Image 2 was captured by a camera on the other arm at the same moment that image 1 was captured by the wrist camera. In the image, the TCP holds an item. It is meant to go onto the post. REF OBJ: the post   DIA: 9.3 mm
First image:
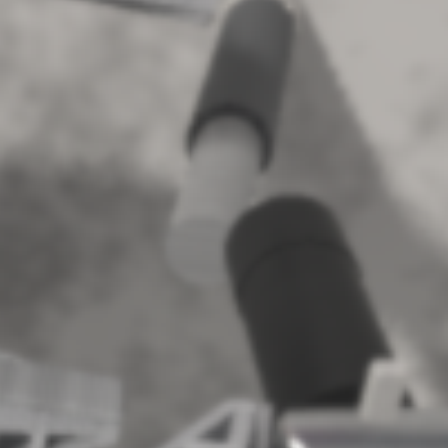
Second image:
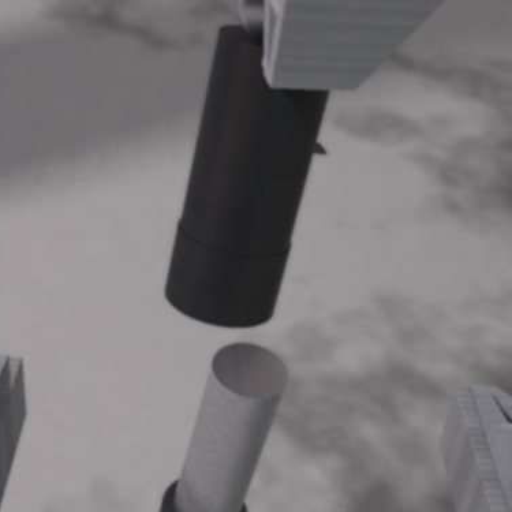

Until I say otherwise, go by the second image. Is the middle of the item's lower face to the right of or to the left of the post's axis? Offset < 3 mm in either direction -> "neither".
Left
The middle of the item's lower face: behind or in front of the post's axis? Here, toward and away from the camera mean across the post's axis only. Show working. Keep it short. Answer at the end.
The second image: leading end at x=218, y=302, post at x=250, y=369
The first image: leading end at x=283, y=246, post at x=203, y=251
Let g be the gap along the axis, d the offset away from the second image's camera, and s the offset to the right in the second image
s ≈ -6.0 mm
In the second image it looks 6.9 mm out along the axis: 0.72 g + 0.69 d + 0.03 s = 6.9
In the first image it looks 8.8 mm across the axis (right is positive): 0.98 d - 0.17 s = 8.8
Solving: g = 2.2 mm, d = 7.9 mm
=> Behind
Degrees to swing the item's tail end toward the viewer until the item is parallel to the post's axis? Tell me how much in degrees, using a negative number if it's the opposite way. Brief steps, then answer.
If it were straight, the item would be seen about 50° from end-on
It's seen about 65° from end-on
Its tail end leans 65 - 50 = 15° away from the viewer, so its leading end points toward the viewer
=> 15
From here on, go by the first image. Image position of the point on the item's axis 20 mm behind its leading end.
x=320, y=354
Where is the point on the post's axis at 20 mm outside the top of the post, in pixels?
x=179, y=346
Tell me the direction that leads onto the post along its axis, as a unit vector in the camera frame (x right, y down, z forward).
[0.14, -0.58, 0.80]
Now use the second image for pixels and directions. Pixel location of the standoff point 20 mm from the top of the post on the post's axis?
x=291, y=240
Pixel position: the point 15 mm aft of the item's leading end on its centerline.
x=244, y=190
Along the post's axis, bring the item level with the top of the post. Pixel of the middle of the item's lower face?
x=214, y=315
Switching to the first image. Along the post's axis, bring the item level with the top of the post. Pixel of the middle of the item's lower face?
x=284, y=236
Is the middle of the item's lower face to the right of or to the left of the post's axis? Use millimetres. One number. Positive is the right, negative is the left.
9.0
